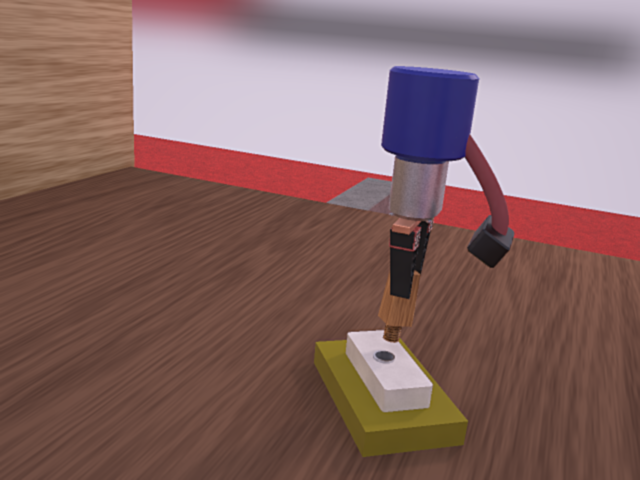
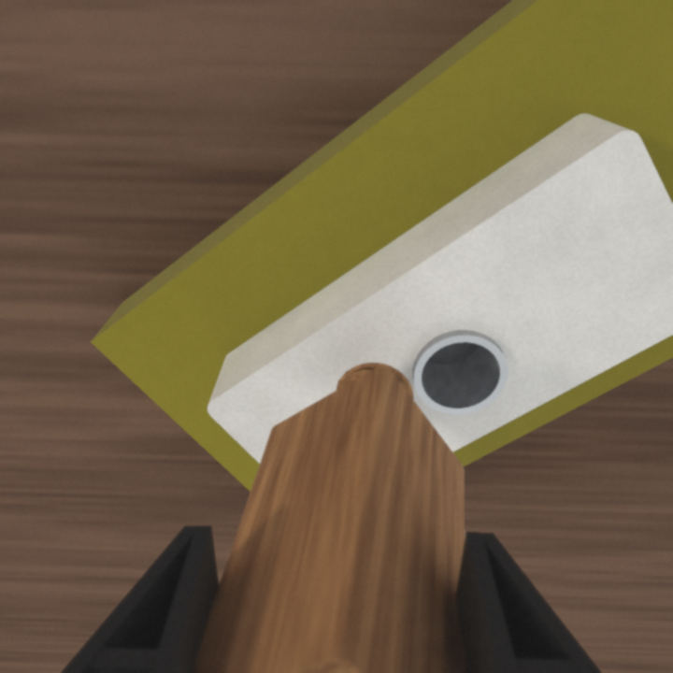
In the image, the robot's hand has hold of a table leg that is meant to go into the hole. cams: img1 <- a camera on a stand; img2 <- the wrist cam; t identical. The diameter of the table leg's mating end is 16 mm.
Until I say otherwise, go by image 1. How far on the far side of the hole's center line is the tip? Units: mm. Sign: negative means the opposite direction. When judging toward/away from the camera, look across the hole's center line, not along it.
18.0
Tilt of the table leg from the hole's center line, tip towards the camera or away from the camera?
Towards
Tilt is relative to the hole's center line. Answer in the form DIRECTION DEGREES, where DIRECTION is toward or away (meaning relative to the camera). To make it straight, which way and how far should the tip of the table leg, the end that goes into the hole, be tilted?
away 6
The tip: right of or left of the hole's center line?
Right
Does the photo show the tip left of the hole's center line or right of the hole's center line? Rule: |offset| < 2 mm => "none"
Right
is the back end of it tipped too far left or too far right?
right
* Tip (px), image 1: (390, 339)
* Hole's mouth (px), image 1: (384, 355)
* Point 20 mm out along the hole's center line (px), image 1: (386, 335)
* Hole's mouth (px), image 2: (460, 376)
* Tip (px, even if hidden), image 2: (375, 395)
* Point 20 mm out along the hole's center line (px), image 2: (479, 435)
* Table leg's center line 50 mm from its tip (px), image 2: (342, 603)
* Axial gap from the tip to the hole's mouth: 7.9 mm
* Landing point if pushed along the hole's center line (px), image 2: (373, 374)
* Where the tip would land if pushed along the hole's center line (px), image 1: (389, 347)
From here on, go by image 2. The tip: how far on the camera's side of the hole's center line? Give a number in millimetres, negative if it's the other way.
4.4
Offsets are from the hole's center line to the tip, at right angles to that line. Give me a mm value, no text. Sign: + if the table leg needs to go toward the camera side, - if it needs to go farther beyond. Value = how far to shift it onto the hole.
-4.4
